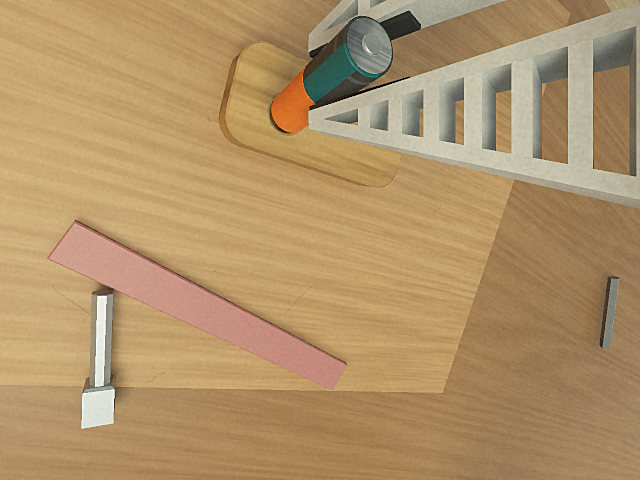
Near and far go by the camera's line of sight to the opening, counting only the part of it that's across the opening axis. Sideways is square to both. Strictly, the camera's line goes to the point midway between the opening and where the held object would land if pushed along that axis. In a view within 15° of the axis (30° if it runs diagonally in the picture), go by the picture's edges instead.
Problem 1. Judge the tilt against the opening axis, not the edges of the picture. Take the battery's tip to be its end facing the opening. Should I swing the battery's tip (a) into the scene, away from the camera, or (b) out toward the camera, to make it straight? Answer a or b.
a
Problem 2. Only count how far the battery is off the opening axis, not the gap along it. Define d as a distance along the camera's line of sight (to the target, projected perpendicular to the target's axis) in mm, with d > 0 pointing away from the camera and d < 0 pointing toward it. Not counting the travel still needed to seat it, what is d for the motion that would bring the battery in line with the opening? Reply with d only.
6.0
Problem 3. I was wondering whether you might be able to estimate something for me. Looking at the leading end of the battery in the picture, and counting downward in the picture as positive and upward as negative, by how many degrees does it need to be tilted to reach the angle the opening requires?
-11°
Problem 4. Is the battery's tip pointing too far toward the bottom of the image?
Yes
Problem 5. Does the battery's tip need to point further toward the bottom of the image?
No
